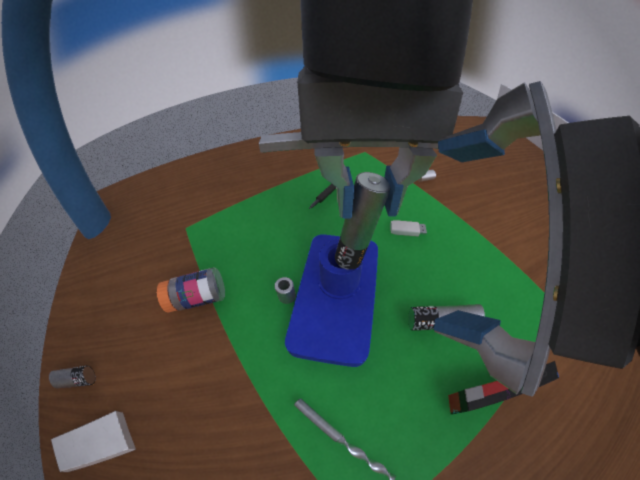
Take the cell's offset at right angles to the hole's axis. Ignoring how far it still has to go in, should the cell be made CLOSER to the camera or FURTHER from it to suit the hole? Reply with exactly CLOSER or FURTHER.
FURTHER
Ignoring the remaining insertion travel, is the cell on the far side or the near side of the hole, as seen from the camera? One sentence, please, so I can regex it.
It is on the near side.
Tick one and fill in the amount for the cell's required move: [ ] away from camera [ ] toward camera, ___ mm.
Away from camera, 8.4 mm
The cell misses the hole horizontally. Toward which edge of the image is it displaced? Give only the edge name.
right
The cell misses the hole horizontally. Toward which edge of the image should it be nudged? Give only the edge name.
left
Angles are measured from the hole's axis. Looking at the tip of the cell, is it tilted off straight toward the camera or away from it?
Toward
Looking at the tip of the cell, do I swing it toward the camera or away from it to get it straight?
Away
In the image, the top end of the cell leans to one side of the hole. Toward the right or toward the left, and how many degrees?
Toward the right, 9°
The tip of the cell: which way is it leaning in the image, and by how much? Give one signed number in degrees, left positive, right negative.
9°
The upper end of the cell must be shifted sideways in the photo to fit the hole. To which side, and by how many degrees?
Left, 9°
